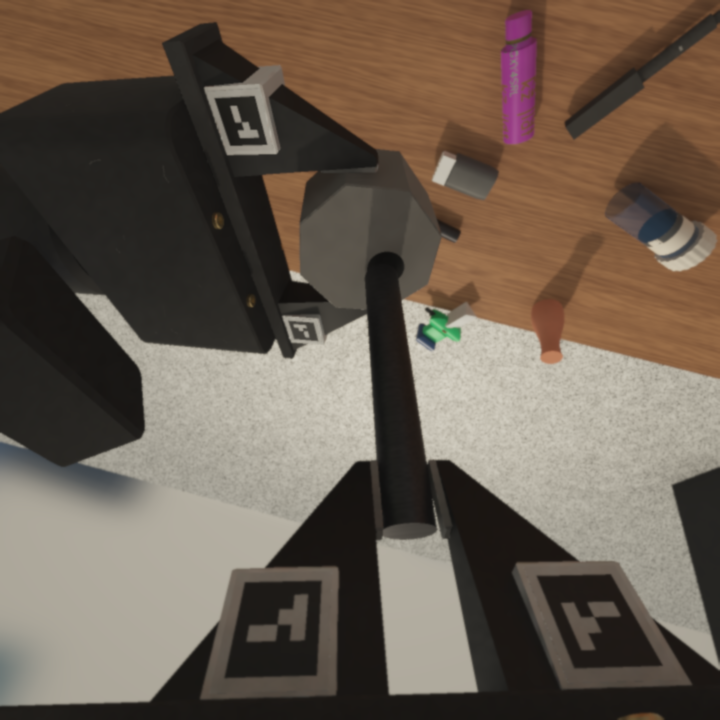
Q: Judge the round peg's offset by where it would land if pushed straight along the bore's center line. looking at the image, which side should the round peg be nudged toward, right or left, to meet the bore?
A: right
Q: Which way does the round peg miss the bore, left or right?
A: left
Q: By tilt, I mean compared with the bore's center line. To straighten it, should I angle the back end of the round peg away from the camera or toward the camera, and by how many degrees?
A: Toward the camera, 2 degrees
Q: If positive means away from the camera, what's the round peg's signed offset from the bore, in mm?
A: +2.8 mm
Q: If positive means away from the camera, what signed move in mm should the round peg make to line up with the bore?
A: -2.8 mm
